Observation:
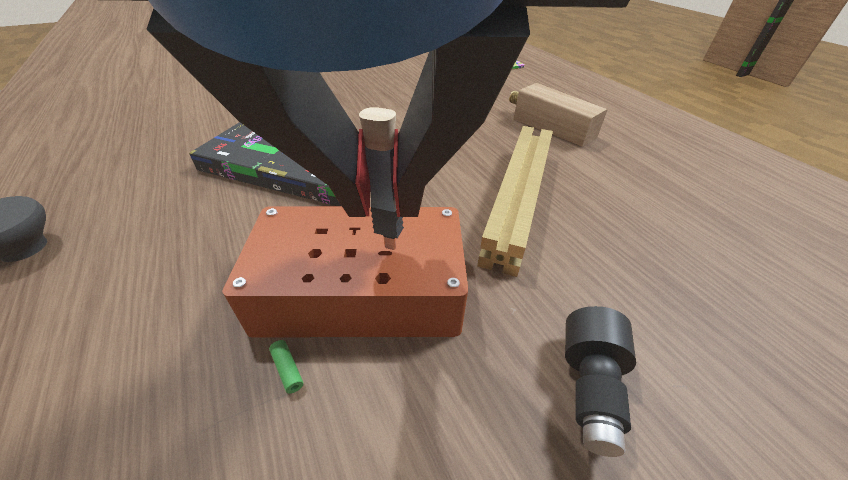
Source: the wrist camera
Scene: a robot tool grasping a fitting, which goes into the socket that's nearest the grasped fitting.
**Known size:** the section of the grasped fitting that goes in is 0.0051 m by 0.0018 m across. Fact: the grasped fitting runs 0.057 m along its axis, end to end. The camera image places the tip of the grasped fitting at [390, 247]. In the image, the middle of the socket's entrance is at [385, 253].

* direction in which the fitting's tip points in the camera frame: [0.01, 0.73, 0.69]
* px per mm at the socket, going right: 2.5
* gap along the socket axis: 2.0 mm
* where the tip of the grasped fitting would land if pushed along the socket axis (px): [390, 251]
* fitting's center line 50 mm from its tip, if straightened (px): [382, 134]
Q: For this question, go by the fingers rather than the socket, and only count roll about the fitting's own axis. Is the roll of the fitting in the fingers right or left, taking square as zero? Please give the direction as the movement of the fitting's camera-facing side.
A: left
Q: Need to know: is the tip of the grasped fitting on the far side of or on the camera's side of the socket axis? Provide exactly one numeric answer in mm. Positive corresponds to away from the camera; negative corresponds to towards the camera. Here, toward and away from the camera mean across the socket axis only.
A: 0.9
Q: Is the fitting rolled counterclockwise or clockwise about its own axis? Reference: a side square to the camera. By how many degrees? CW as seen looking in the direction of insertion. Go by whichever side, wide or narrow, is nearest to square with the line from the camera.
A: clockwise, 27 deg
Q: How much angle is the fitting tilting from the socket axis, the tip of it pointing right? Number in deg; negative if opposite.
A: 1
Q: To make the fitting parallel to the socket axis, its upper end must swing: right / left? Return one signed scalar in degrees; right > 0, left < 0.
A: 1
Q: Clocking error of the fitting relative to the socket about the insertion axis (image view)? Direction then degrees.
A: CW 20 deg
